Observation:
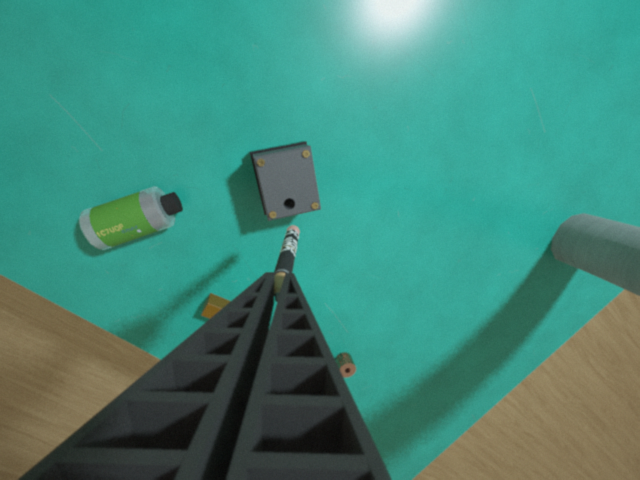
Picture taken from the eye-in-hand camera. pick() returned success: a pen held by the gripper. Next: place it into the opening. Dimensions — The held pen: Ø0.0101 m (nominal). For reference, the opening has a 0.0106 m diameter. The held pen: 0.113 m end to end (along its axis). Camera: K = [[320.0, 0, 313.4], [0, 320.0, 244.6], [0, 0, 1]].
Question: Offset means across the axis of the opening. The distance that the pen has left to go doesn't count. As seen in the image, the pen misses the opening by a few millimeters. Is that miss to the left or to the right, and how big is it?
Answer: To the left, 2.3 mm
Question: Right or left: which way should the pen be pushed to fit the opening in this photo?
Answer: It should be pushed to the right.
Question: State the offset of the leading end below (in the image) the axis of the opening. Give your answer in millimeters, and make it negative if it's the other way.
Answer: +12.8
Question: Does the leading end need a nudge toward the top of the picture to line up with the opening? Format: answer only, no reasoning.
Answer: Yes
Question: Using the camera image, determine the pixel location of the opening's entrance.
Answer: (289, 203)
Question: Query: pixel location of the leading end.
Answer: (293, 231)
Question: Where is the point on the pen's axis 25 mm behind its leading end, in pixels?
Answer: (290, 241)
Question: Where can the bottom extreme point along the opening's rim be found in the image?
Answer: (289, 209)
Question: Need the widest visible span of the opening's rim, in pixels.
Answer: 12
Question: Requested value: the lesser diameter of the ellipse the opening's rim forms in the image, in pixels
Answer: 11
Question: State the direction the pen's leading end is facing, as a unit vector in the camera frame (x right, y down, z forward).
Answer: [0.01, -0.32, 0.95]
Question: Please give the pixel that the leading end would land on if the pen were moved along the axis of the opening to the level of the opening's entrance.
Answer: (287, 217)
